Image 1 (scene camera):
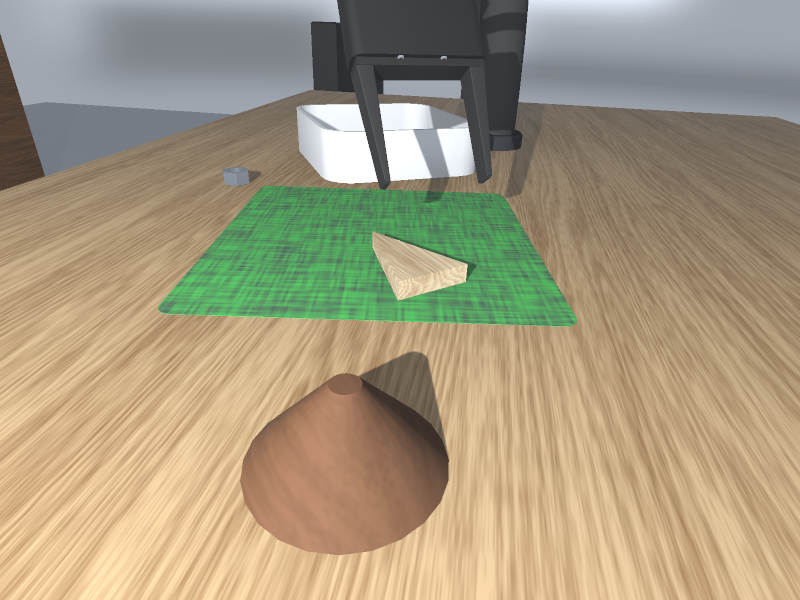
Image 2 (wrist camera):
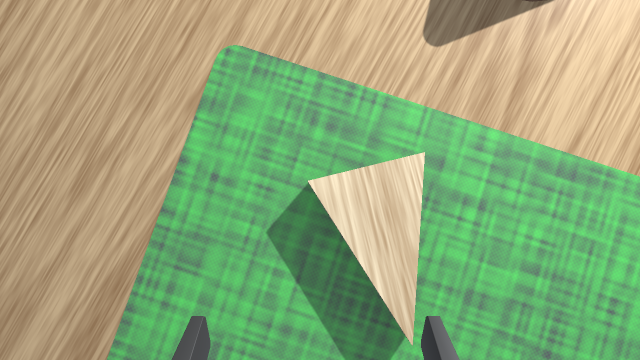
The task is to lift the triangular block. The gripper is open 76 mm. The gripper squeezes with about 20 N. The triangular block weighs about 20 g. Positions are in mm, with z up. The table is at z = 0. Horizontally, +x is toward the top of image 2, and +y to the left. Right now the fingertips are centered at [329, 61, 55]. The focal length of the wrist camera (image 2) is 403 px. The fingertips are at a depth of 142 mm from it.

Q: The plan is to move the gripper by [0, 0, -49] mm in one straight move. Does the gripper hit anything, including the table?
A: Yes

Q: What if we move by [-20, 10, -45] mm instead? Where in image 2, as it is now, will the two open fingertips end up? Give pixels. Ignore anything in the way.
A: [211, 345] and [376, 344]

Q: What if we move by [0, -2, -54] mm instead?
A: [242, 296] and [398, 296]

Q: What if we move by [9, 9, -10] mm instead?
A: [192, 296] and [392, 296]

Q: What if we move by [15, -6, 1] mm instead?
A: [224, 286] and [439, 286]

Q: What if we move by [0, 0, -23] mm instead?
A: [223, 312] and [408, 312]

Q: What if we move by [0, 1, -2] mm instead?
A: [206, 327] and [418, 327]
